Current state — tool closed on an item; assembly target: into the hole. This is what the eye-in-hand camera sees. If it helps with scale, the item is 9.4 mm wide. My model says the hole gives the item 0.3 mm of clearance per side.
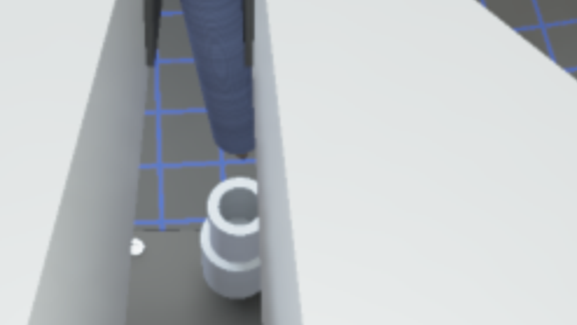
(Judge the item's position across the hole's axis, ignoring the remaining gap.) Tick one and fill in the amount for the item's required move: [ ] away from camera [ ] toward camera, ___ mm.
Away from camera, 2.8 mm
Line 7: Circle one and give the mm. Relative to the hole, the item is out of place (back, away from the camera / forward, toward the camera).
Forward, toward the camera, 2.8 mm
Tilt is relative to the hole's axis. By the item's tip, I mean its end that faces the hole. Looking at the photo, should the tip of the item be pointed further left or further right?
It should be pointed further left.
